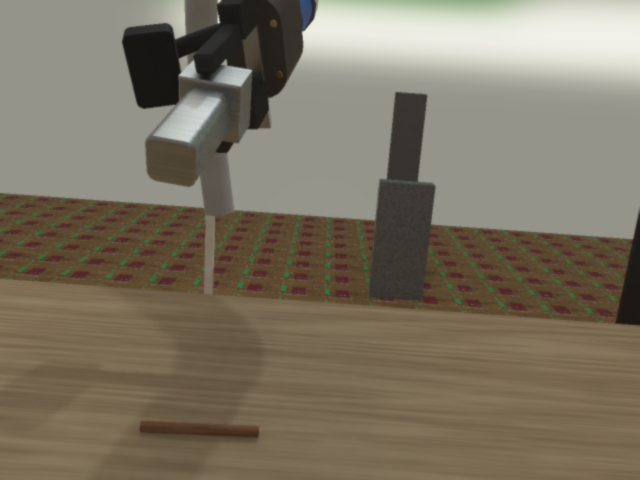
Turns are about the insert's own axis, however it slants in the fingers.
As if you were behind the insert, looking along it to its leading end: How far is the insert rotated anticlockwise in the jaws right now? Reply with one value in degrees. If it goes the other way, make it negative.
11
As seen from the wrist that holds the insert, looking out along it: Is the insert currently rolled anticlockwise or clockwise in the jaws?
Anticlockwise
